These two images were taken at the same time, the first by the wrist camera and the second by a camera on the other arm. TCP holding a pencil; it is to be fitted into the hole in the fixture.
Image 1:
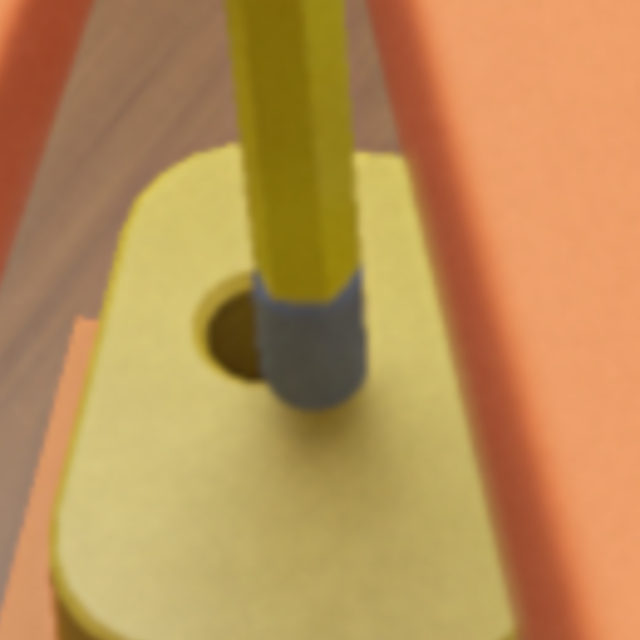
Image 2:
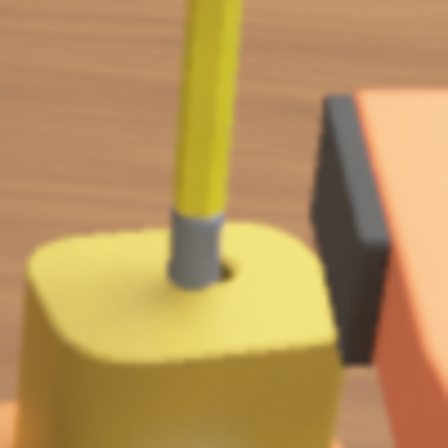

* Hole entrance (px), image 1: (264,326)
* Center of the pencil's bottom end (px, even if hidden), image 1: (317,374)
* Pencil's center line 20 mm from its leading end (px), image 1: (299,182)
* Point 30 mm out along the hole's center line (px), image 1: (261,29)
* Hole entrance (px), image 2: (205,266)
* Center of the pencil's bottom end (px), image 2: (191,282)
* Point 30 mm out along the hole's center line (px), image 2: (228,81)
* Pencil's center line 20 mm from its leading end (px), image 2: (201,155)
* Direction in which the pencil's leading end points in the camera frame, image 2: [-0.04, 0.91, 0.41]
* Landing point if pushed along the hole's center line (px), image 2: (191,284)
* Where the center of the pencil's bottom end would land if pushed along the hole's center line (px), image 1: (316,377)

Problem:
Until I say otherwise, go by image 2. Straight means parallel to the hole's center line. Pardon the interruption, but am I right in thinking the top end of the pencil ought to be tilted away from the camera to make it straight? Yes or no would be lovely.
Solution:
No

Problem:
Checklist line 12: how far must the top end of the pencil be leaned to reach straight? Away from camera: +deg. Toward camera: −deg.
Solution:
-3°

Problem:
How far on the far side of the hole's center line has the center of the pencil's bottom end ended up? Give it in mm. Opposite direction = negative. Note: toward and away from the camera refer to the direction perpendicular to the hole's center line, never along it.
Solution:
-6

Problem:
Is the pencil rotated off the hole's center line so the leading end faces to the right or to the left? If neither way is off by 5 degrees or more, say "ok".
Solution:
ok

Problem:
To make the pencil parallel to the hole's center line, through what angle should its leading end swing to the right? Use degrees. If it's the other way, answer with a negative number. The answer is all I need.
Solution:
-2
